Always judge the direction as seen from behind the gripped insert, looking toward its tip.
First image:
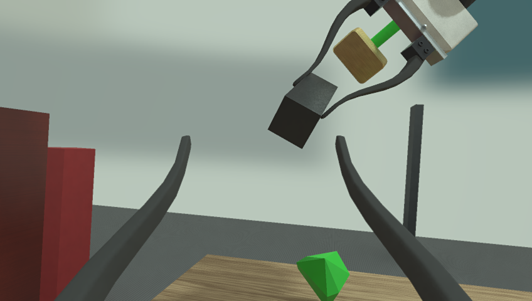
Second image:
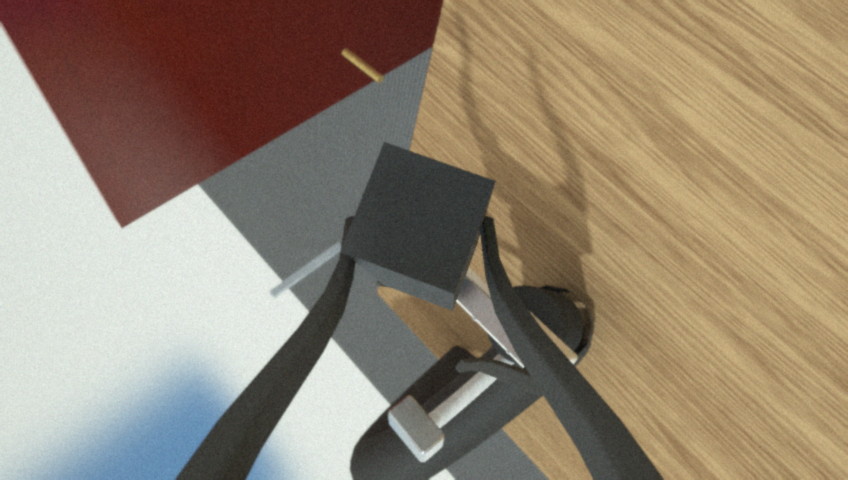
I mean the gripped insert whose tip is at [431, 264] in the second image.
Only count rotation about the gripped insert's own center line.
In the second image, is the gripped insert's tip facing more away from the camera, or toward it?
away
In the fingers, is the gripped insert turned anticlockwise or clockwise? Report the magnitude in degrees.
21° clockwise
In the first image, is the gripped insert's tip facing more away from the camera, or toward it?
toward
